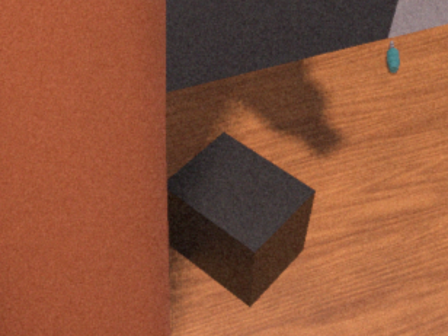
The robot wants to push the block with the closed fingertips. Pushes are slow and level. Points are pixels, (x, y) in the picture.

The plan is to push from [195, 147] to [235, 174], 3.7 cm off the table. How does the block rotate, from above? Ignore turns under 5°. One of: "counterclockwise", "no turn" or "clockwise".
clockwise
